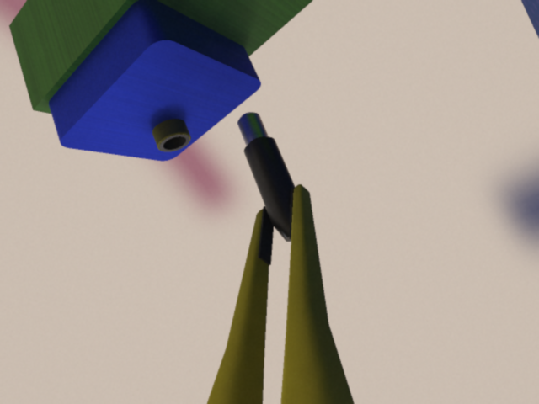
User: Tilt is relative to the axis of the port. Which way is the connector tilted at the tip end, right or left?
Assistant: Right
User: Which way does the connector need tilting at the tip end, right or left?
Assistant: Left
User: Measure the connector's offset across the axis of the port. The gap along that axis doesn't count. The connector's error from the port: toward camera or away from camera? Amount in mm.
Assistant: Toward camera, 7.7 mm.
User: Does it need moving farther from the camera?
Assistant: Yes.
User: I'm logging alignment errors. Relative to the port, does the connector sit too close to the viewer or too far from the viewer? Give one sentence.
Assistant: It sits too close to the viewer.
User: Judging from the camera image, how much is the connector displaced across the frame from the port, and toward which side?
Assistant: 30.7 mm toward the right
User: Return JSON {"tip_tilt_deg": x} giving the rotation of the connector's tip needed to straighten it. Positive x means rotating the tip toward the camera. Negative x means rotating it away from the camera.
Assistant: {"tip_tilt_deg": 4.1}
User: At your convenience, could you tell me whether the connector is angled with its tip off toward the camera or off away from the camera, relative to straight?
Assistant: Away
